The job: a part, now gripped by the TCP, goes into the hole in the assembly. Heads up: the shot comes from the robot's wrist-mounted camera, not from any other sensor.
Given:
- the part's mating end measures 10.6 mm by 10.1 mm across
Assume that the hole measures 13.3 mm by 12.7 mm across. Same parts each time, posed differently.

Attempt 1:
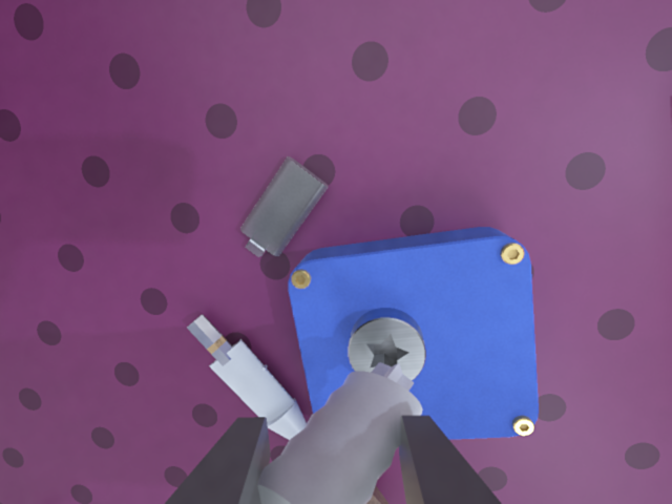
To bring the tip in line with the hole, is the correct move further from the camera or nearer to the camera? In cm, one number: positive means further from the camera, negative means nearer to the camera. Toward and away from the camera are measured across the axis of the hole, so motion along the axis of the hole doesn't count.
0.02
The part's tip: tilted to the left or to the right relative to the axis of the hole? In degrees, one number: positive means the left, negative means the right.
-29
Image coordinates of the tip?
[395, 376]
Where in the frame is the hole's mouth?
[386, 354]
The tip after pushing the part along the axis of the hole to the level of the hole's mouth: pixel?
[394, 353]

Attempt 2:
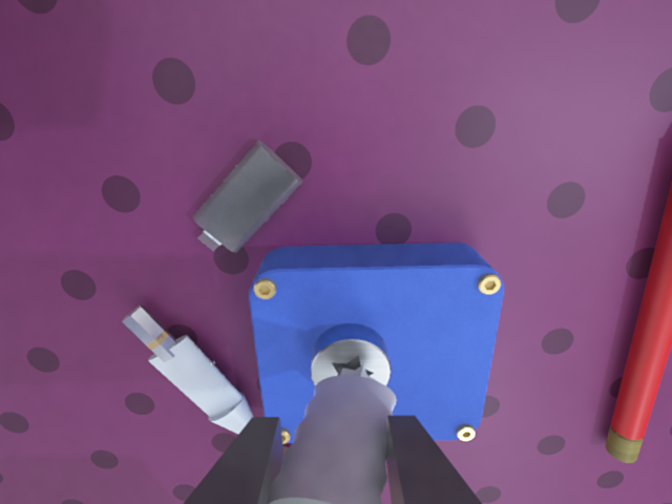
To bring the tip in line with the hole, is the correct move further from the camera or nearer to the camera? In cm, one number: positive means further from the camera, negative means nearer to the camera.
0.07
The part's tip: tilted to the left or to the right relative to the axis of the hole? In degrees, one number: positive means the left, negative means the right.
-13
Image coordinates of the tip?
[358, 379]
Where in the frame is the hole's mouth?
[350, 373]
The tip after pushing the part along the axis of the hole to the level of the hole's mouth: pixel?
[358, 371]

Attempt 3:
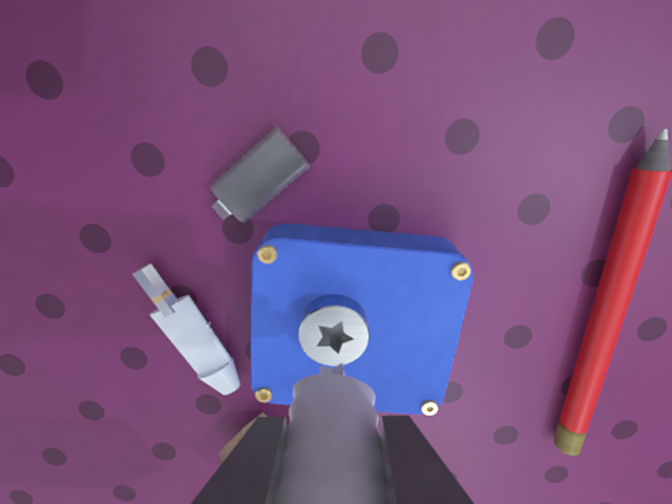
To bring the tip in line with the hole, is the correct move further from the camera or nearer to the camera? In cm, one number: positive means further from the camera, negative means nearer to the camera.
-0.06
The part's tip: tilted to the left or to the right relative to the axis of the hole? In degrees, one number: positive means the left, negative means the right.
0
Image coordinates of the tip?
[334, 376]
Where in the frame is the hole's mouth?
[334, 337]
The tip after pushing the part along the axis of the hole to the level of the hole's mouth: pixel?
[334, 338]
